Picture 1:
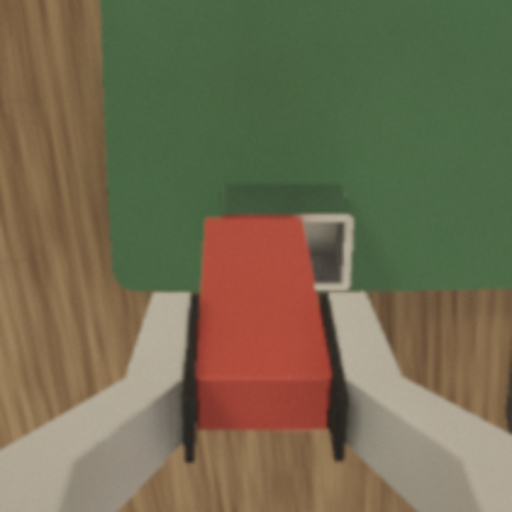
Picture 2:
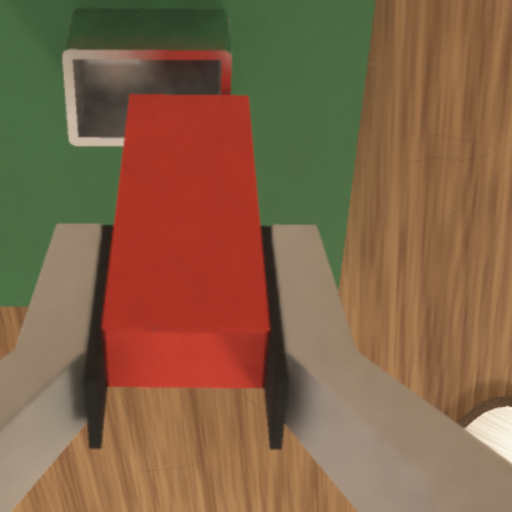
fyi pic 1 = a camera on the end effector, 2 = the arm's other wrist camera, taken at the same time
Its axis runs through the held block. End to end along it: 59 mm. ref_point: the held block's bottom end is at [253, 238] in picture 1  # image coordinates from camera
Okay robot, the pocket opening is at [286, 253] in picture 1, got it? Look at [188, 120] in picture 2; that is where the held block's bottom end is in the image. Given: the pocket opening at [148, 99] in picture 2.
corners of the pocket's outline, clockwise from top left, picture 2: [72, 59], [221, 60], [219, 138], [78, 137]

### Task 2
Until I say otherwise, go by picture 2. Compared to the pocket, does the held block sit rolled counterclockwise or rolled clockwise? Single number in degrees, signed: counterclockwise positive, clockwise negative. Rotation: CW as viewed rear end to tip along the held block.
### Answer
0.0

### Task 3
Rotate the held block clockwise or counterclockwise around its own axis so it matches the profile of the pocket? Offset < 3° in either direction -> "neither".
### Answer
neither
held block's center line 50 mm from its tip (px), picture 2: [186, 310]
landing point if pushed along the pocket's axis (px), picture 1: [253, 238]
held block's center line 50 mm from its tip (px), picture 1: [261, 371]

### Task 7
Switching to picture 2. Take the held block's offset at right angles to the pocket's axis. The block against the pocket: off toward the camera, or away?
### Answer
away

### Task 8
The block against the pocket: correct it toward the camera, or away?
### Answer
toward the camera
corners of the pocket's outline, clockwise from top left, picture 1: [228, 222], [345, 222], [342, 283], [228, 284]

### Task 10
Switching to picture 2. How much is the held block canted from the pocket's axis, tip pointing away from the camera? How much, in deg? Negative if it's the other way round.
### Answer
-0.4
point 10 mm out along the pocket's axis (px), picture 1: [288, 275]
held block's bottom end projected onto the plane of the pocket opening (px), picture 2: [188, 119]
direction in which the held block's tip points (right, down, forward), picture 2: [0.00, -0.62, 0.78]
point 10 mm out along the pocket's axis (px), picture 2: [145, 129]
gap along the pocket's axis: 0.2 mm

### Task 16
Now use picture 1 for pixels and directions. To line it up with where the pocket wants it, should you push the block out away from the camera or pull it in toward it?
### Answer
Push out

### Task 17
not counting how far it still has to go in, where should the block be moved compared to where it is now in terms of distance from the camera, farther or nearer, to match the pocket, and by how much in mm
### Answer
farther, 4.1 mm
